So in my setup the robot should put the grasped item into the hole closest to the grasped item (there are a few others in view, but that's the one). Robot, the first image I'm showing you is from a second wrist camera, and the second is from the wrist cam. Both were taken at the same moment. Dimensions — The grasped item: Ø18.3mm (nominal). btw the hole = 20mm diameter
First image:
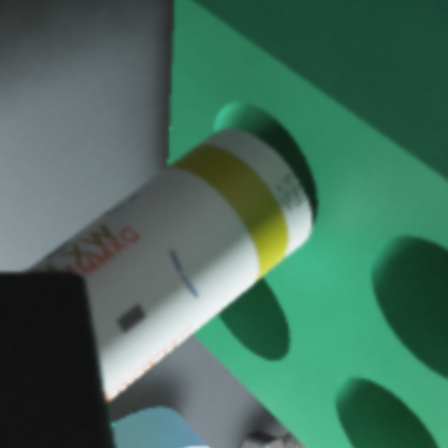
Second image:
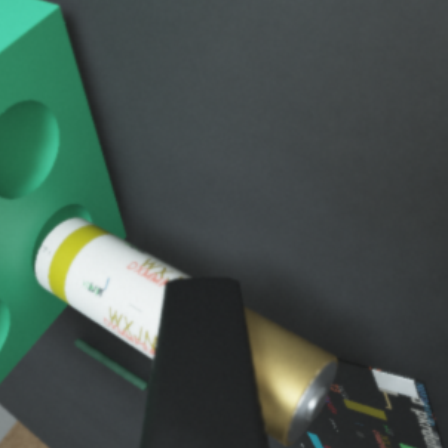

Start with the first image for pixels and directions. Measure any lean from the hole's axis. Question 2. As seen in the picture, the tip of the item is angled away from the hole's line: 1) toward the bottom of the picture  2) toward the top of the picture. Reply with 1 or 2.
2
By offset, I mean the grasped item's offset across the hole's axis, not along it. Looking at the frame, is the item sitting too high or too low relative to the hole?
Too low
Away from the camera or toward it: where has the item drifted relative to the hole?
Toward it
